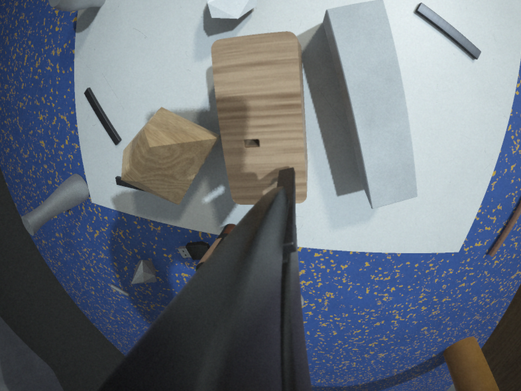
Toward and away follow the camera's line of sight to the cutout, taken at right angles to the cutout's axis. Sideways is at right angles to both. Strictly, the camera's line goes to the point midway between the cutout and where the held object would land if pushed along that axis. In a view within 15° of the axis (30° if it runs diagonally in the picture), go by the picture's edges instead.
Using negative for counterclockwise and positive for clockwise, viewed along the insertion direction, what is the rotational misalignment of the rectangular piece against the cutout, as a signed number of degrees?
-10°
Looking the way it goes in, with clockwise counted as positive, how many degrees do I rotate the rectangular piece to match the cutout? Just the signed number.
+10
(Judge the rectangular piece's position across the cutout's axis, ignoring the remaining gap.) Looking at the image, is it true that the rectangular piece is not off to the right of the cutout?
No
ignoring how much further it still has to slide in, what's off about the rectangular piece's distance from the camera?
it's too far
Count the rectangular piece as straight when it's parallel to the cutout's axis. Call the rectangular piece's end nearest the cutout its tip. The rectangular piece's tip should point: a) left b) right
b
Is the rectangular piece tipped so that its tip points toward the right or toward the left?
Its tip points toward the left.
